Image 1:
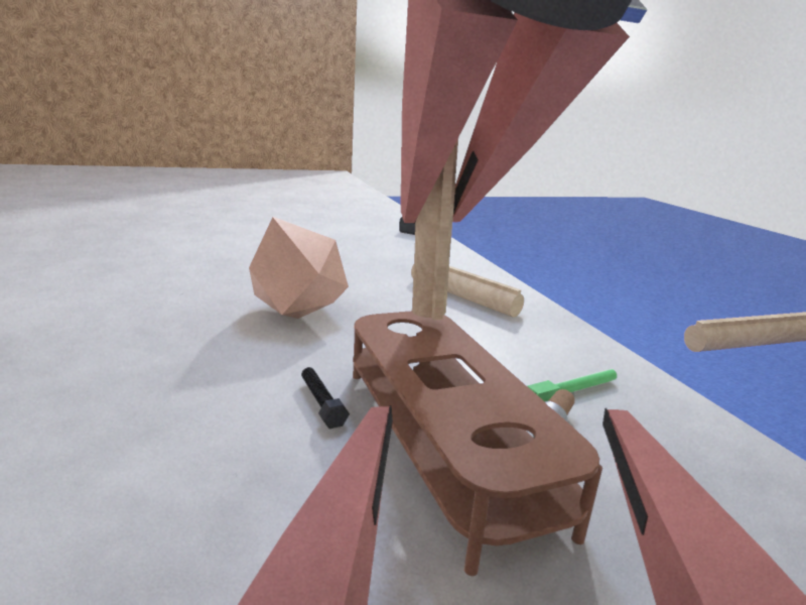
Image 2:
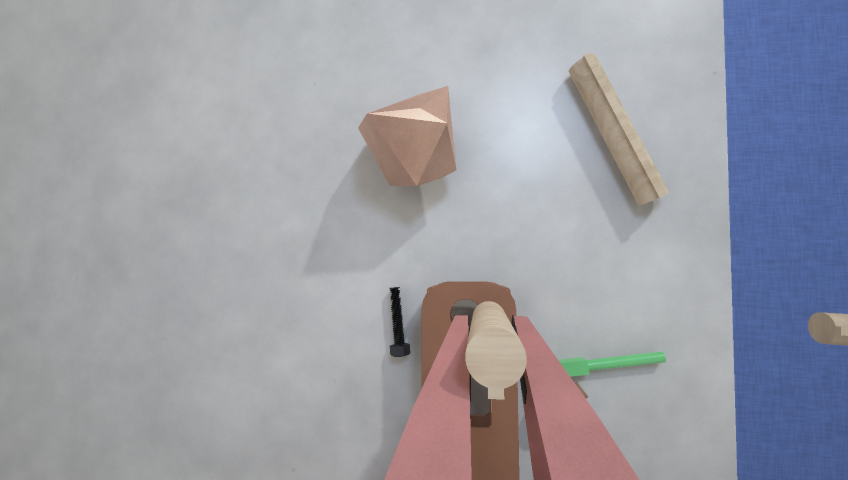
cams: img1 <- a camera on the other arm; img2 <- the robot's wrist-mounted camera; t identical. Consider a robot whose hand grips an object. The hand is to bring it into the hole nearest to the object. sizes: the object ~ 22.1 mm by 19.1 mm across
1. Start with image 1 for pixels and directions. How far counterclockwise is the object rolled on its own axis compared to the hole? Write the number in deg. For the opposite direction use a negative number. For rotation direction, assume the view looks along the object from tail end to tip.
0

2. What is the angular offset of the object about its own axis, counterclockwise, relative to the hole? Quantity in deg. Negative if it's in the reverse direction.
0

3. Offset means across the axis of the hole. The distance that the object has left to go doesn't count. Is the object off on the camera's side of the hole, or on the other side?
the other side

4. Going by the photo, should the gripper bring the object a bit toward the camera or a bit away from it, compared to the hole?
A bit toward the camera, 6 mm.

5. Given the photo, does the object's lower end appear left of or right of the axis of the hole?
Right

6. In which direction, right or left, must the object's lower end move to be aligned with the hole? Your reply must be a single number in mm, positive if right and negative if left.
-12

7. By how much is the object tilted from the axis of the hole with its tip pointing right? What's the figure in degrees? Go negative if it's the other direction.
2

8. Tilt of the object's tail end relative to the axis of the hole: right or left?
Left

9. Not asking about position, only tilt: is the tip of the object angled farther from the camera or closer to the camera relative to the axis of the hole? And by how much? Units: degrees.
1° farther

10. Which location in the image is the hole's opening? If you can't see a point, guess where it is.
[404, 325]

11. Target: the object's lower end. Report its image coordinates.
[428, 310]

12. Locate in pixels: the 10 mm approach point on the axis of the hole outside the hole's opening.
[406, 309]

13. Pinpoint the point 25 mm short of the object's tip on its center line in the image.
[431, 267]

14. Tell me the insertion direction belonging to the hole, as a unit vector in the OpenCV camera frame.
[-0.07, 0.93, 0.36]

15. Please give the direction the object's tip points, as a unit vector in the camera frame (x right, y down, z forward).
[-0.04, 0.93, 0.38]

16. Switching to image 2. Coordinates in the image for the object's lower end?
[489, 317]

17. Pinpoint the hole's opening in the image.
[465, 315]

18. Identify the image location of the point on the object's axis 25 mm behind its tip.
[489, 323]

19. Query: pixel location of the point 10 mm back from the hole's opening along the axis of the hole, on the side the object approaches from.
[465, 317]

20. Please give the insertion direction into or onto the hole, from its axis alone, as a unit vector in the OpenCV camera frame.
[0.12, 0.08, 0.99]

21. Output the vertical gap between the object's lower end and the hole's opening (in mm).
8

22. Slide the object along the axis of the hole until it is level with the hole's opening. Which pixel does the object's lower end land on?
[488, 316]

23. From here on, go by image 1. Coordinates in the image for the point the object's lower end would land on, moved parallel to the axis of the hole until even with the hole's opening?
[427, 323]
